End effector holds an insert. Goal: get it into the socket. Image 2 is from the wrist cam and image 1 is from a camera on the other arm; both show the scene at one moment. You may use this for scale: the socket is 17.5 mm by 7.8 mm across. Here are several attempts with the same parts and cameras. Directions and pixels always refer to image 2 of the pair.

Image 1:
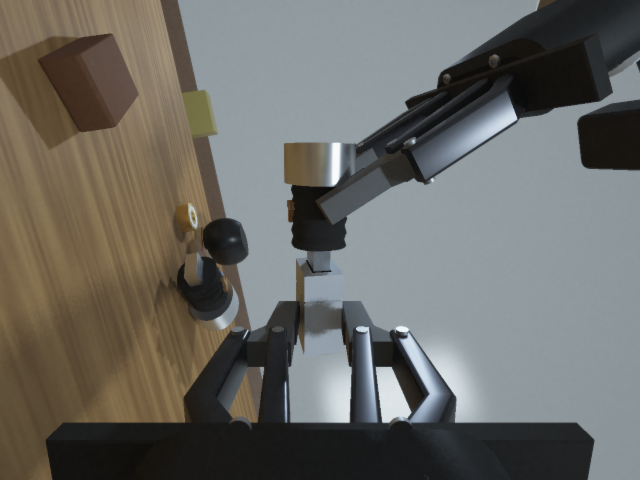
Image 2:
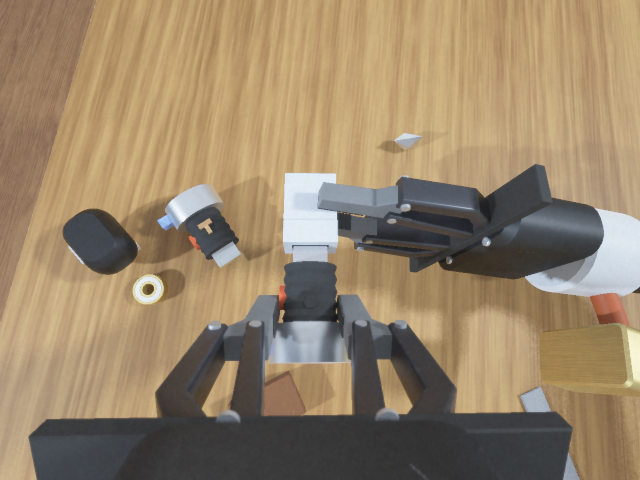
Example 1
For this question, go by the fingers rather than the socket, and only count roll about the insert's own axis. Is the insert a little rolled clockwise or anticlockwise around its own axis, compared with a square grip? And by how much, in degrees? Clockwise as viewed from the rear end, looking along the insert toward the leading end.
0°

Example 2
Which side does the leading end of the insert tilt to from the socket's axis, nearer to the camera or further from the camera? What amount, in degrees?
0°

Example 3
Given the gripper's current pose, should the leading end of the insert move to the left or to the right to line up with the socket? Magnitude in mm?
0 mm

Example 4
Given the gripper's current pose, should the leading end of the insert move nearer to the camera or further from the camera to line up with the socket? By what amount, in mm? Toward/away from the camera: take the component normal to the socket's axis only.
0 mm

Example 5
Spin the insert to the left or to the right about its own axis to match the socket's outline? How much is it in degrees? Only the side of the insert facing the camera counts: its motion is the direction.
0°

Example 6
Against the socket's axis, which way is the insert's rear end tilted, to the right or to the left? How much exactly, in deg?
0°

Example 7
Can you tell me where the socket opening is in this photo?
(310, 248)

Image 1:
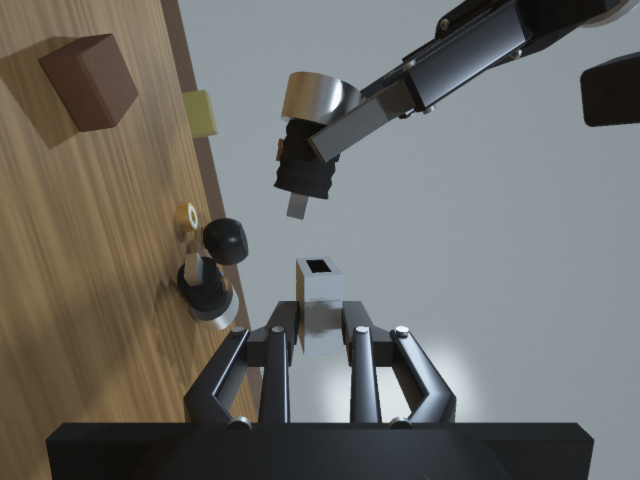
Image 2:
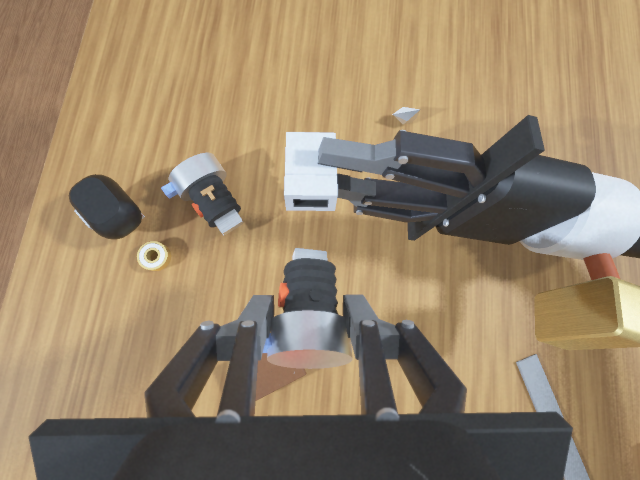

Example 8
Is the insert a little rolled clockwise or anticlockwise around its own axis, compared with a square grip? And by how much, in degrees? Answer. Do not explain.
12° clockwise

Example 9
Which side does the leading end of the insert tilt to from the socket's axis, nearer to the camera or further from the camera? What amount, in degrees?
13° further

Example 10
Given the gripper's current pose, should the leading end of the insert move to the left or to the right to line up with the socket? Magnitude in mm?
1 mm right

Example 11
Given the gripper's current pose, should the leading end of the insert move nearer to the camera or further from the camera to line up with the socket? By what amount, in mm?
10 mm nearer

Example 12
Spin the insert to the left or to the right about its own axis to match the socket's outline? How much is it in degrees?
12° left

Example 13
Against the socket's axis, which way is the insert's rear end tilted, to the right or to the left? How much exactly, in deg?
0°

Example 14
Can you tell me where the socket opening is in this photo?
(310, 203)

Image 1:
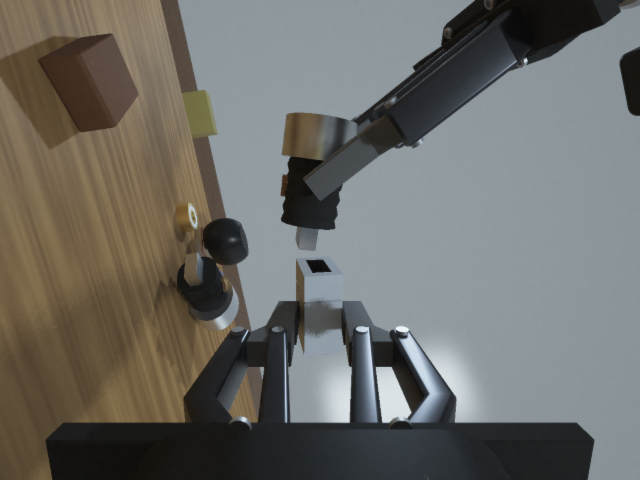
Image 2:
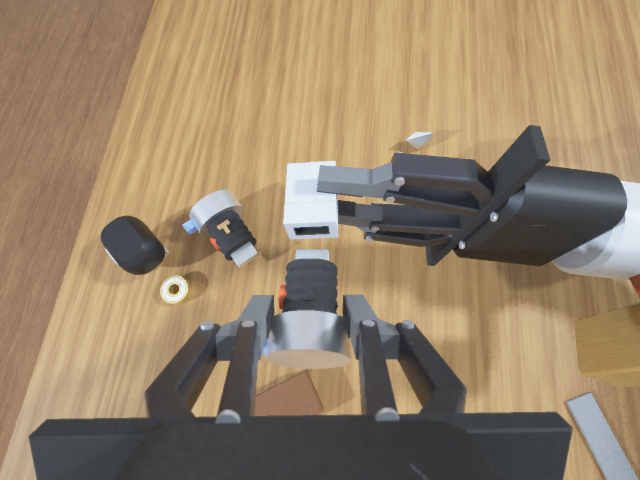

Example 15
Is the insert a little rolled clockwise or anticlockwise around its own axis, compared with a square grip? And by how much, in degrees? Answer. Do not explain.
4° anticlockwise

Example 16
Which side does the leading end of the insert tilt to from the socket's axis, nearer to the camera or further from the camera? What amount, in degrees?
8° further

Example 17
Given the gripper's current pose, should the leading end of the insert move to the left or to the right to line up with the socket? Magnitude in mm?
1 mm left

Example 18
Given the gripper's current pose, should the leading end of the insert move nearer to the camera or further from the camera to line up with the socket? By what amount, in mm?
6 mm nearer

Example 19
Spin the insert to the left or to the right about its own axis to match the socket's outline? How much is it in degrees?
3° left

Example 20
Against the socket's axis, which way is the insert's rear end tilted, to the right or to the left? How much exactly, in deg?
1° left

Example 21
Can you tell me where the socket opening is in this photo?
(311, 230)

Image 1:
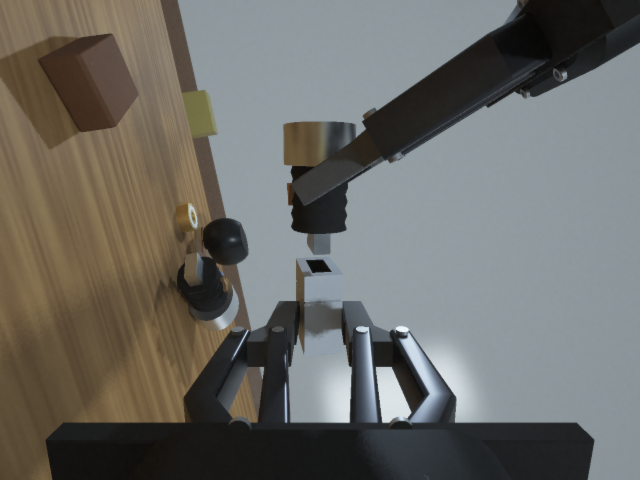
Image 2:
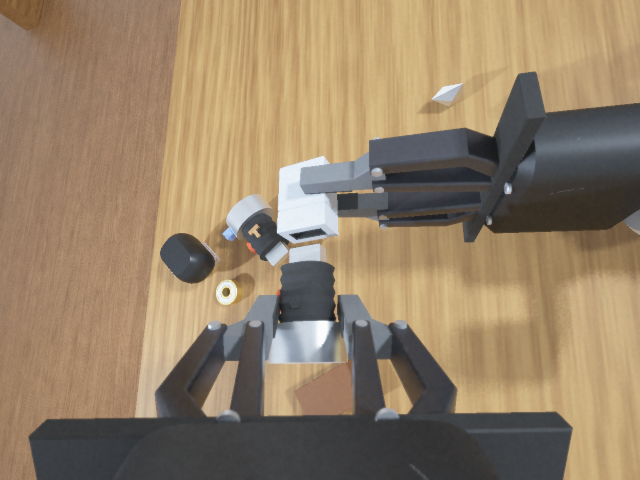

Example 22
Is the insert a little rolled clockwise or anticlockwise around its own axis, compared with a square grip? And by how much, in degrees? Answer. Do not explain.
27° anticlockwise

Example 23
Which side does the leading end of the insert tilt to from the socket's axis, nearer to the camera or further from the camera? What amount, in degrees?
0°

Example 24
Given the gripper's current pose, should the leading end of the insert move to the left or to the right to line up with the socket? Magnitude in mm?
0 mm

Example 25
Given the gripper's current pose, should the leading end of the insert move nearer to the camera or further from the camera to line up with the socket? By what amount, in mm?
0 mm

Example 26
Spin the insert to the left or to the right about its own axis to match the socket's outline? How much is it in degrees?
0°

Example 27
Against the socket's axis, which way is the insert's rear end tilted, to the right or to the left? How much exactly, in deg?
0°

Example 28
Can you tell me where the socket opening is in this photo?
(308, 234)

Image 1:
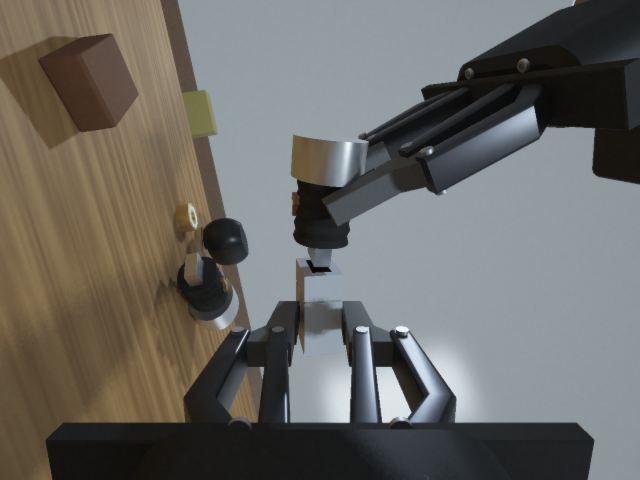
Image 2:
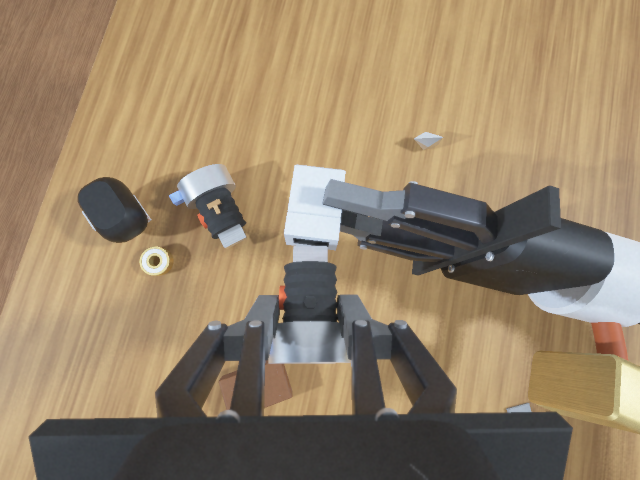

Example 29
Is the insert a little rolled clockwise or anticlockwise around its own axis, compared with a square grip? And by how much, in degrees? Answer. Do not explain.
0°

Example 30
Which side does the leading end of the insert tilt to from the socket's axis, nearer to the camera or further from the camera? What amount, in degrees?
4° further

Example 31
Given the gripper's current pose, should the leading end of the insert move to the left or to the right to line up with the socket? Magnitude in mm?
0 mm

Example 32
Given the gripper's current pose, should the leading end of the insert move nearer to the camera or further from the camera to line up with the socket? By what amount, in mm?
0 mm

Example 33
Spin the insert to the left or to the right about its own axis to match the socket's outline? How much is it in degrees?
0°

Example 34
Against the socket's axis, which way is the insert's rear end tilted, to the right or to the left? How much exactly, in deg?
7° right

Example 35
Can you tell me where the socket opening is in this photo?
(311, 242)

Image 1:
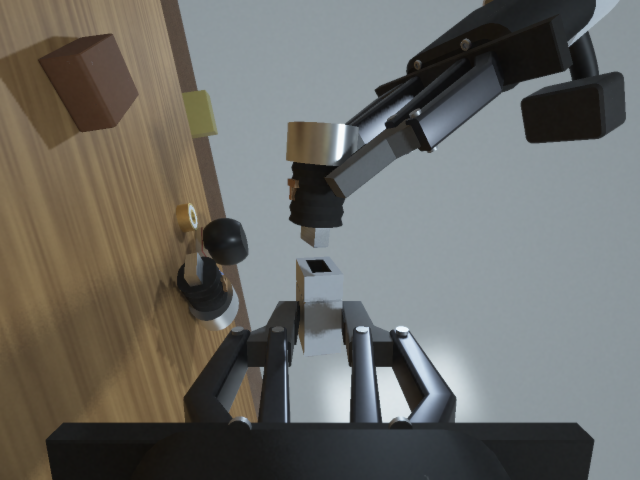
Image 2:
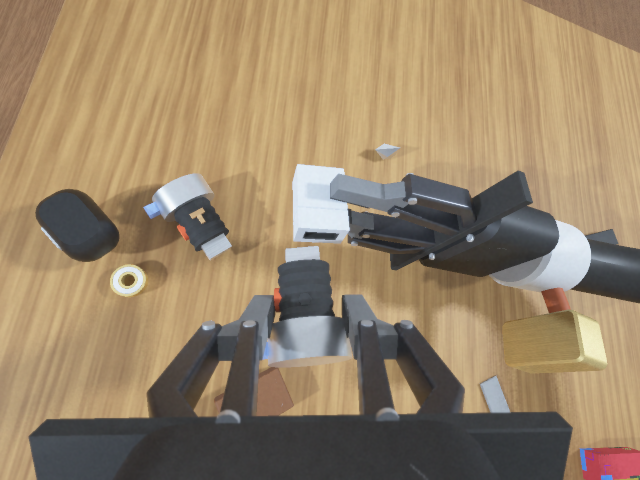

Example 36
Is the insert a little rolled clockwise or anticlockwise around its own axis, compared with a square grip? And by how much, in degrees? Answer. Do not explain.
3° anticlockwise

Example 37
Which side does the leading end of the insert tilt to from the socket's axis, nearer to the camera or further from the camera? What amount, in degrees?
3° further

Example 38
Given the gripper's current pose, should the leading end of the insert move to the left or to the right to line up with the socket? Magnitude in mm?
10 mm right

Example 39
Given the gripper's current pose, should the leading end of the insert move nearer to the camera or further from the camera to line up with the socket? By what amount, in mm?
2 mm further

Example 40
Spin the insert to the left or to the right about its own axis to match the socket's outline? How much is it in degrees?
14° right

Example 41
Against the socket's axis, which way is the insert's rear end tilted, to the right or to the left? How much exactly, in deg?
2° right

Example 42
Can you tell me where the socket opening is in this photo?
(320, 236)
